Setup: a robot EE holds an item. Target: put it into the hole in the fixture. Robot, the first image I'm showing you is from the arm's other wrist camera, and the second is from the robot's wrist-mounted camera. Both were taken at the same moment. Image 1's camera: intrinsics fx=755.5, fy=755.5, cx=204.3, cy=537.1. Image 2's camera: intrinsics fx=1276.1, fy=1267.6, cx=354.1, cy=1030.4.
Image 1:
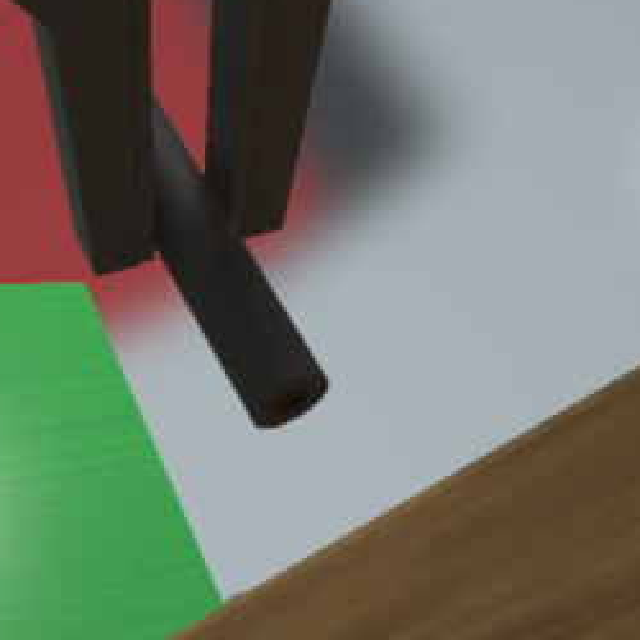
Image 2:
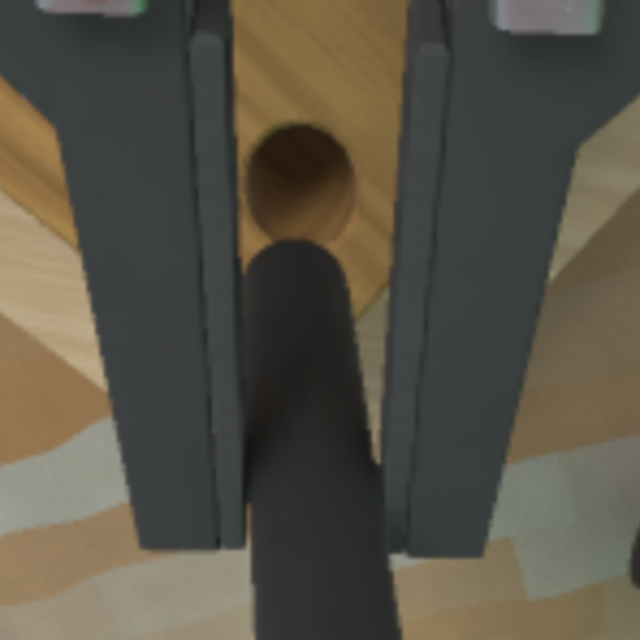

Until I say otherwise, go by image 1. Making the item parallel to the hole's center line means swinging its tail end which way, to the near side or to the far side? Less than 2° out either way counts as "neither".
neither
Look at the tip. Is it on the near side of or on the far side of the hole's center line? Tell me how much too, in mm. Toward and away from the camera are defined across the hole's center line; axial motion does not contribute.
near side, 0.5 mm
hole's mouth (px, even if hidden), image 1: [380, 591]
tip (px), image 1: [291, 403]
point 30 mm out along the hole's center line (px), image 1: [283, 399]
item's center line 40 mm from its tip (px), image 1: [170, 196]
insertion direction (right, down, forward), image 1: [0.38, 0.87, -0.32]
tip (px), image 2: [294, 297]
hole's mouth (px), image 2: [301, 192]
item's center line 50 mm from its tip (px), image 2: [321, 574]
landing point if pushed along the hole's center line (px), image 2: [297, 185]
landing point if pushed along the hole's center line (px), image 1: [386, 588]
